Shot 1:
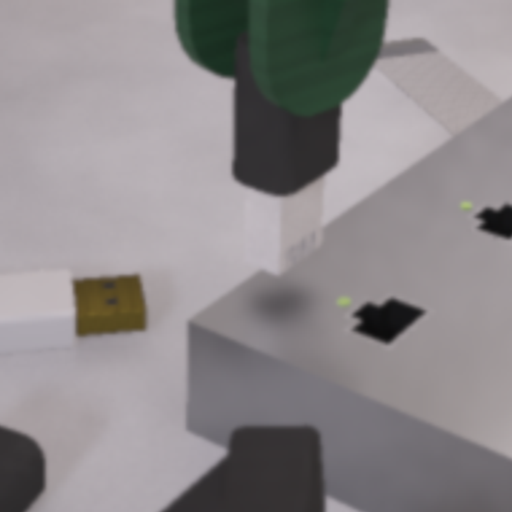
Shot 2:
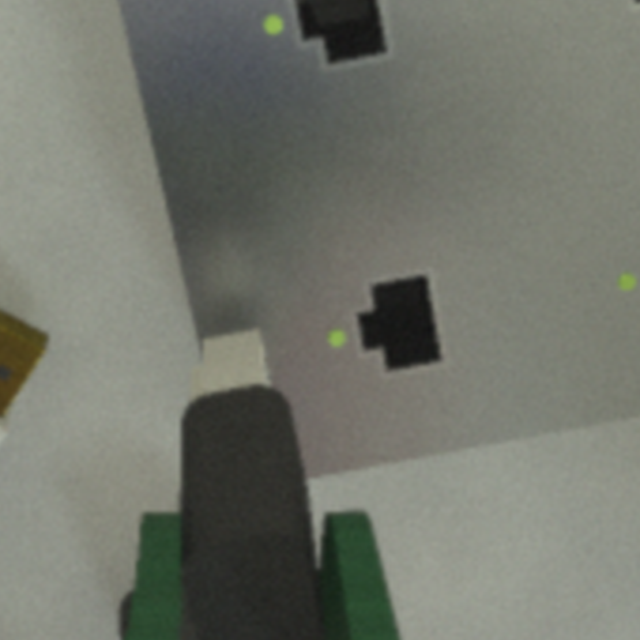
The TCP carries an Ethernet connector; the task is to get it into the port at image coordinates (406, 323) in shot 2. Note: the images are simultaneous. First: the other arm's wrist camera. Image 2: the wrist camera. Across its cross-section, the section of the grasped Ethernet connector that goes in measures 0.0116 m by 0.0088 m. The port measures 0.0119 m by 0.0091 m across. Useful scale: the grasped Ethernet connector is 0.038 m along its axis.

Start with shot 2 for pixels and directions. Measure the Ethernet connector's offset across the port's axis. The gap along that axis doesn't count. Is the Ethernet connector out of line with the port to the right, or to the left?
left
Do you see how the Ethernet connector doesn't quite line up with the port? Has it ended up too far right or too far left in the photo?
It's ended up too far left.
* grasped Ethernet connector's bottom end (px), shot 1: (283, 255)
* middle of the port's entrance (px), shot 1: (389, 320)
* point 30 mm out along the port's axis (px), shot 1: (403, 146)
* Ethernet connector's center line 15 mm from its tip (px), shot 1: (286, 171)
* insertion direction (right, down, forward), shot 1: [-0.08, 0.90, 0.42]
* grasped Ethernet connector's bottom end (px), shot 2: (240, 377)
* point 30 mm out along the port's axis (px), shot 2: (454, 480)
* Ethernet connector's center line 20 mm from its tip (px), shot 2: (247, 485)
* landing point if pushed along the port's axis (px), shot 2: (239, 356)
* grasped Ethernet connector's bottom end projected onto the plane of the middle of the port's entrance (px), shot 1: (282, 278)
